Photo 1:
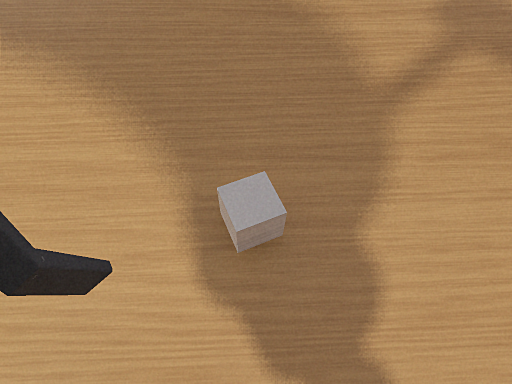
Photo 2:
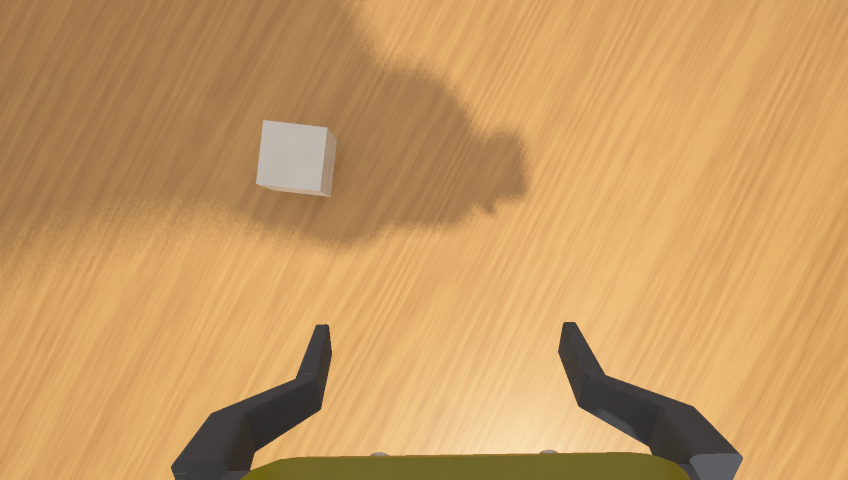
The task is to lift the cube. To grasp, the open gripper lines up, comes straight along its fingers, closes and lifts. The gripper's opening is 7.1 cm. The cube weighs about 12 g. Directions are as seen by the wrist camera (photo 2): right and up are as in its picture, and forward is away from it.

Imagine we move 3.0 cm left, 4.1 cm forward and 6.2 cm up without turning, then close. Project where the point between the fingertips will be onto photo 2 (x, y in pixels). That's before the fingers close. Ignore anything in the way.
(363, 159)

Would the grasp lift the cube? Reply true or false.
false

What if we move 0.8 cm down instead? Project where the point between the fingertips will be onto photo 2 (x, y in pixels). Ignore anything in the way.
(446, 363)

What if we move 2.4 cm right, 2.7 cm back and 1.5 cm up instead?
(546, 302)

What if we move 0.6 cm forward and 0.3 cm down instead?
(446, 343)
